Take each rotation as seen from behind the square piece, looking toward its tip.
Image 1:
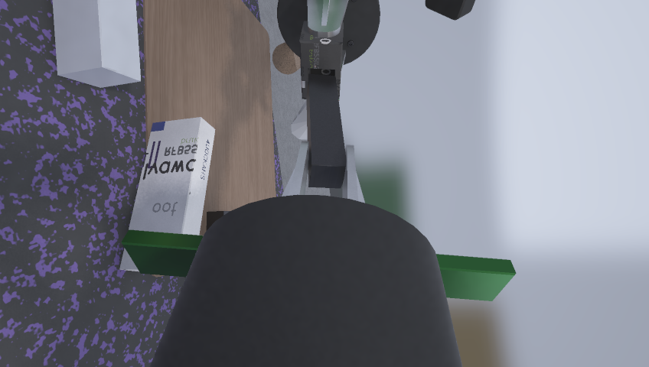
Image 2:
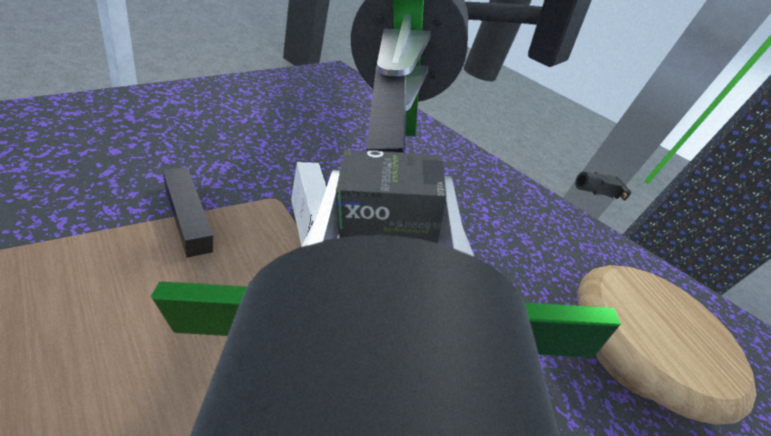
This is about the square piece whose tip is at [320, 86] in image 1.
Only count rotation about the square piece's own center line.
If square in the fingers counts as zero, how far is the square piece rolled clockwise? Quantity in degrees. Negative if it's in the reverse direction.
4.3

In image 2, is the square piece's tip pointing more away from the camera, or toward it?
Toward
